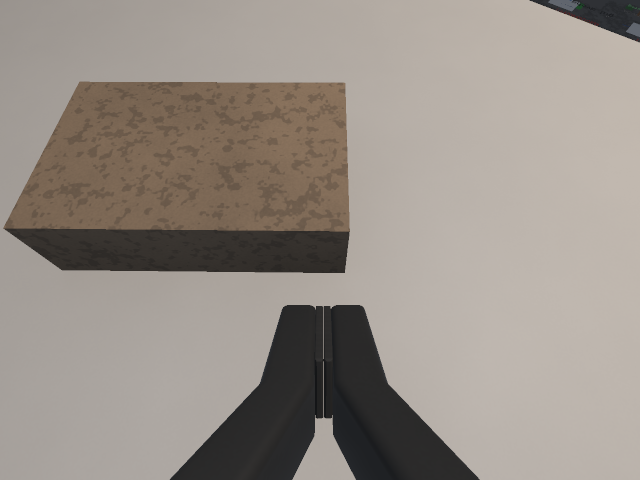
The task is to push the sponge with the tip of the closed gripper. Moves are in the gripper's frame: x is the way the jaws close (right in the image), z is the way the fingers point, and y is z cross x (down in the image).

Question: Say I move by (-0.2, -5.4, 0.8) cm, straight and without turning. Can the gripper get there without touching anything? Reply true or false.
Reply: true

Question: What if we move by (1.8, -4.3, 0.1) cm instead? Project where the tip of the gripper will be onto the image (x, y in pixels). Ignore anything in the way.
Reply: (396, 184)

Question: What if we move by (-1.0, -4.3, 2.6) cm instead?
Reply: (290, 168)

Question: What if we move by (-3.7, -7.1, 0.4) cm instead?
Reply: (163, 63)

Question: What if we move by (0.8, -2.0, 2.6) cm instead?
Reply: (346, 234)
